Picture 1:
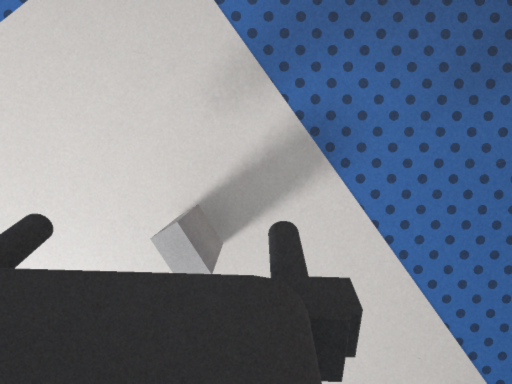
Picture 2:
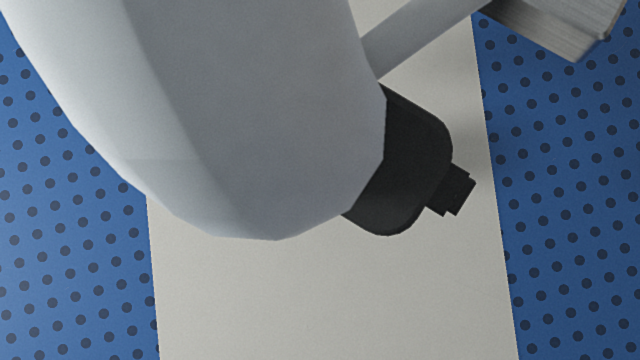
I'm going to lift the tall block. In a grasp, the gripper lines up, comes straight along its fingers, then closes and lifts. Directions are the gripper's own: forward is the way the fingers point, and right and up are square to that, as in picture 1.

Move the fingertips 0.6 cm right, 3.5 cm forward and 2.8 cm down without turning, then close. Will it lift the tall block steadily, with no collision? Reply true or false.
true

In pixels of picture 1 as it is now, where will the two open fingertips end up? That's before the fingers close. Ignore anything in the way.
[105, 243] and [274, 248]

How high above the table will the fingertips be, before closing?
3.4 cm

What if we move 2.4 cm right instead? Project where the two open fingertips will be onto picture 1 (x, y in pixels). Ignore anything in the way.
[108, 227] and [321, 233]

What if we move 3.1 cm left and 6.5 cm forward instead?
[58, 177] and [214, 182]
